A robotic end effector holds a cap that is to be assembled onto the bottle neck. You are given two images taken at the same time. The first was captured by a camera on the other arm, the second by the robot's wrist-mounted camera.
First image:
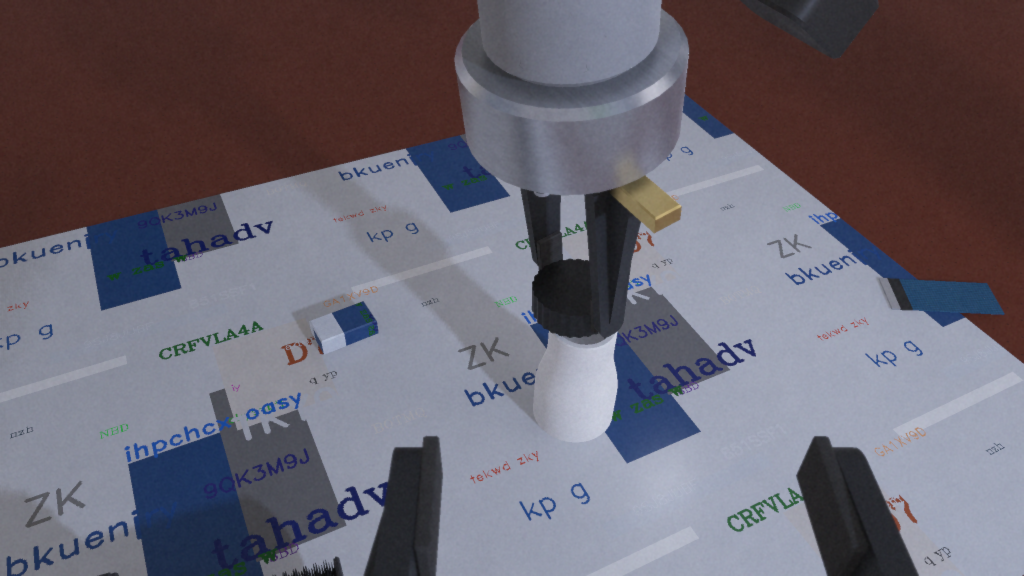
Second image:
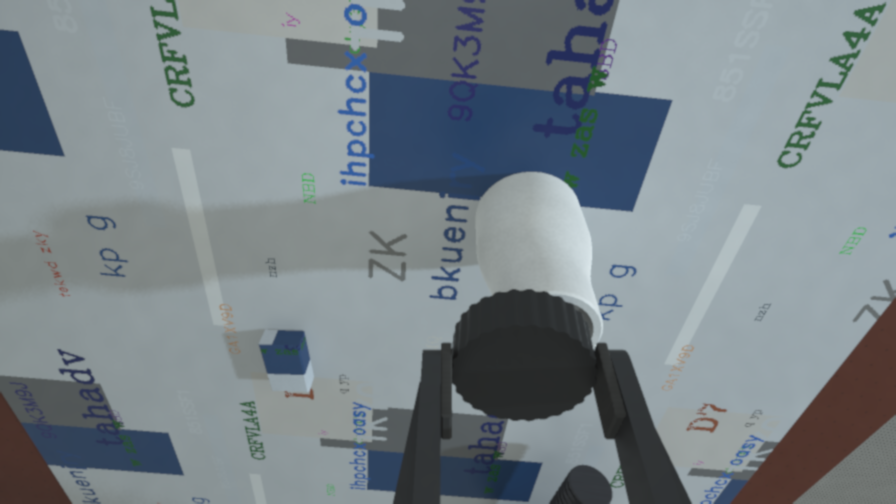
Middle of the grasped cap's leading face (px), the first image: (573, 307)
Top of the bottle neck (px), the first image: (583, 324)
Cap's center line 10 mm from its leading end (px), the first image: (574, 288)
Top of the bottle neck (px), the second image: (549, 333)
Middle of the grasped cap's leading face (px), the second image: (520, 340)
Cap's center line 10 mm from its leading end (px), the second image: (522, 373)
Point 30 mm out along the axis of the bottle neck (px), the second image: (569, 443)
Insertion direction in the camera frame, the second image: [0.03, -0.58, 0.81]
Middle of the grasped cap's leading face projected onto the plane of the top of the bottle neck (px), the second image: (519, 332)
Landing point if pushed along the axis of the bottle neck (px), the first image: (573, 312)
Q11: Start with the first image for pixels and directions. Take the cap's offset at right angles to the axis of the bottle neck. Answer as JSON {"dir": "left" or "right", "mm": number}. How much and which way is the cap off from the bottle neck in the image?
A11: {"dir": "left", "mm": 4.5}
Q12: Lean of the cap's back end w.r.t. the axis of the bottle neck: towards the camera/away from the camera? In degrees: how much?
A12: 1° away
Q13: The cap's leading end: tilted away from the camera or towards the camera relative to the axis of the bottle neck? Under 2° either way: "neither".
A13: neither
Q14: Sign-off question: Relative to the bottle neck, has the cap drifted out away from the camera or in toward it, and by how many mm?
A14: Out away from the camera, 5.4 mm
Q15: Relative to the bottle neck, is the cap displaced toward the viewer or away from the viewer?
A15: Away from the viewer
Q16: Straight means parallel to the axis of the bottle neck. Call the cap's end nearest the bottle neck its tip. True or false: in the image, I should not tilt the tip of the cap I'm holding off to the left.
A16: False
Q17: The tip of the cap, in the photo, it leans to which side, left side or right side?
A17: right
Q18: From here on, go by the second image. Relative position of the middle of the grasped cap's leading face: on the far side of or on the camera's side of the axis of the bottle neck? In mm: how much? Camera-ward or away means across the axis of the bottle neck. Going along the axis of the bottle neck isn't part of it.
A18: 1.5 mm to the camera's side
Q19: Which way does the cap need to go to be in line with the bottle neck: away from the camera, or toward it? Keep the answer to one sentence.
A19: It needs to go away from the camera.
